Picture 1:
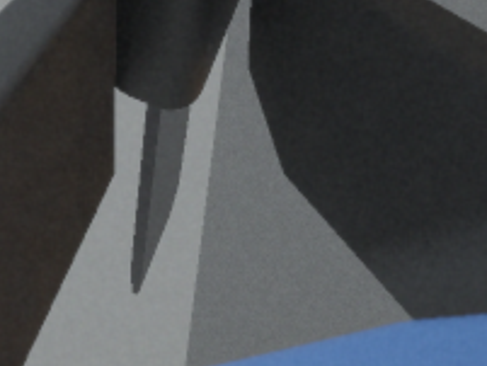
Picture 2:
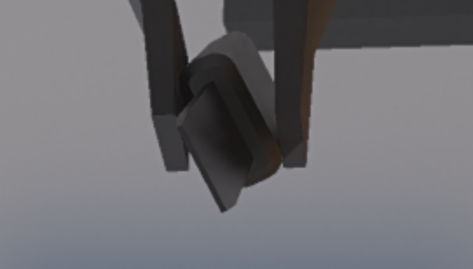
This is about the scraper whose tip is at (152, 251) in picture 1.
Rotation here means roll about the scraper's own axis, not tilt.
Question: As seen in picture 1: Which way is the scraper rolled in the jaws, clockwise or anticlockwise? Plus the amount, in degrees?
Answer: Clockwise, 25°
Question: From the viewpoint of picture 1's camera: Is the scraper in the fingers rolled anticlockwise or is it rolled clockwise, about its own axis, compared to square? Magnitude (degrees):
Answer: Clockwise, 25°
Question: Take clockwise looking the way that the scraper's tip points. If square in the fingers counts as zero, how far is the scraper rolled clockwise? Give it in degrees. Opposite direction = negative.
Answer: 25
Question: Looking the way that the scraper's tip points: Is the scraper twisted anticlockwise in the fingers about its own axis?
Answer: No
